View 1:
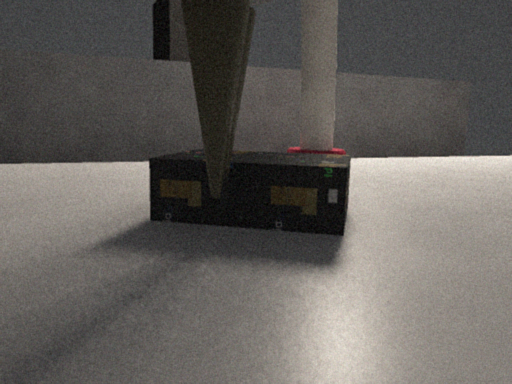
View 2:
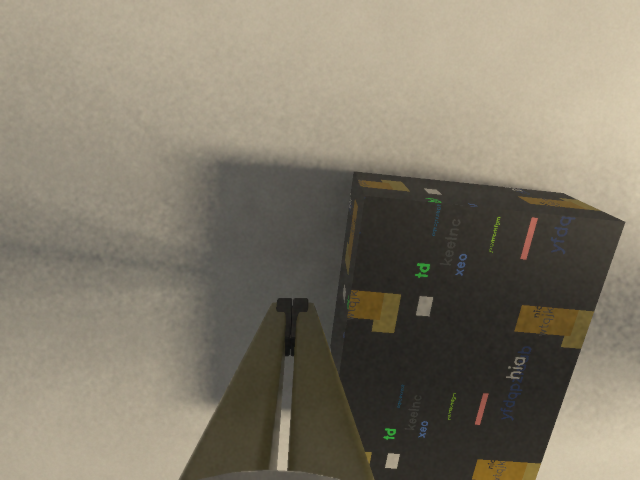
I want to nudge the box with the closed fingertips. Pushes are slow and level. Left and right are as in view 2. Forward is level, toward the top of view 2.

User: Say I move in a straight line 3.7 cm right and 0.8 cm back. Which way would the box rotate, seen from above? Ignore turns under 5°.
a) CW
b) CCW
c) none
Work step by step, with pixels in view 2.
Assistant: The push goes from (292, 306) to (385, 322).
In view 2, it goes mostly right.
The center of mass is at (443, 336).
The push's line passes through the center of mass.
Pushing right, through the center of mass, slides it with almost no turn.
Answer: c
